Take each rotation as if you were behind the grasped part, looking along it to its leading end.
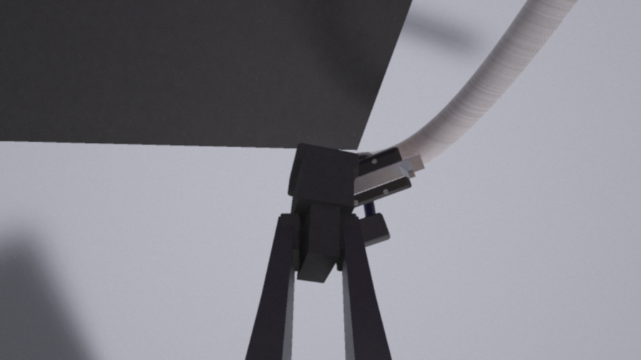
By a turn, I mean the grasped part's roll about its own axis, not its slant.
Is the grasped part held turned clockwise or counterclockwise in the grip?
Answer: Clockwise

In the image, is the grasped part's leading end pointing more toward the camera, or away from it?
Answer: Away
